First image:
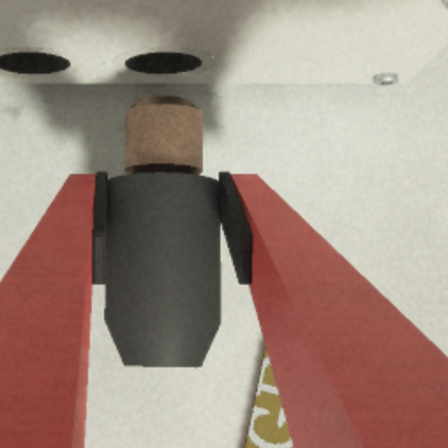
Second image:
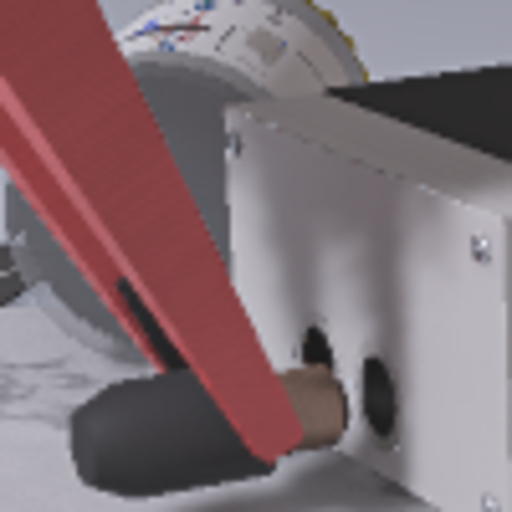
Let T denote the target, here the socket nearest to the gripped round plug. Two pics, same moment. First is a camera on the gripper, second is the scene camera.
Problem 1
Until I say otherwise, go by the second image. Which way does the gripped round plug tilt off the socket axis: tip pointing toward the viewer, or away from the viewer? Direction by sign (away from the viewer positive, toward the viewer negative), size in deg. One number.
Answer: -1
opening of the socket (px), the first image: (163, 63)
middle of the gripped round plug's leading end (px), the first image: (163, 102)
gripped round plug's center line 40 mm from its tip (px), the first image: (162, 342)
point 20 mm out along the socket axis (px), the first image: (165, 176)
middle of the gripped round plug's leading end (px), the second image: (338, 403)
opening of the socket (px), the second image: (377, 396)
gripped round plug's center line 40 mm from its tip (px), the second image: (104, 444)
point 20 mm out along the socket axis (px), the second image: (264, 415)
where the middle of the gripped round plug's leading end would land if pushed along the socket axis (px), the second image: (377, 396)
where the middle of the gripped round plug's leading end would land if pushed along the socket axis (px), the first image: (163, 63)
